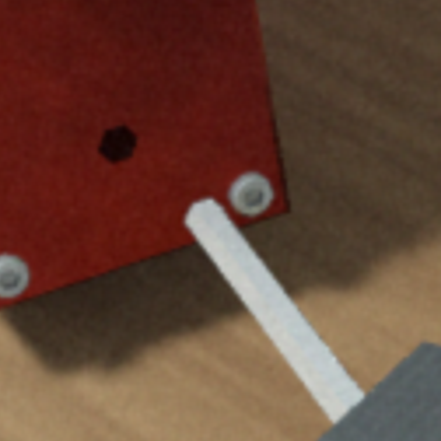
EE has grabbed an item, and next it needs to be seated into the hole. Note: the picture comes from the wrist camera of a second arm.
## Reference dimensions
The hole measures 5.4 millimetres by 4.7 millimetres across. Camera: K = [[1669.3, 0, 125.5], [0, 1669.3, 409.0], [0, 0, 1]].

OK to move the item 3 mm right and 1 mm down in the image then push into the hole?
No. That move goes the wrong way. Tilt the item's back end 5.4° left and 8.6° up in the image, pivoting on its tip. Twist it 2.4° counterclockwise, as seen from its back end. Move the item 3 mm left and 1 mm down in the image. Then guide it straight in.
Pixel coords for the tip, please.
(202, 214)
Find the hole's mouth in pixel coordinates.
(118, 144)
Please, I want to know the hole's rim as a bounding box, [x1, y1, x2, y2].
[98, 124, 137, 163]
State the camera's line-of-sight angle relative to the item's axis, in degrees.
41.8
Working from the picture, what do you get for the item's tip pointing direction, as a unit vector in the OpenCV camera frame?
[-0.37, -0.62, 0.70]
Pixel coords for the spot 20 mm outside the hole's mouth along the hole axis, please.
(167, 211)
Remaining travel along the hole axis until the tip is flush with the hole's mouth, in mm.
23 mm
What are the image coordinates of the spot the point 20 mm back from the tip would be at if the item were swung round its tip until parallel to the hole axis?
(265, 295)
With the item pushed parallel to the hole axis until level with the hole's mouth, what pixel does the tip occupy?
(142, 136)
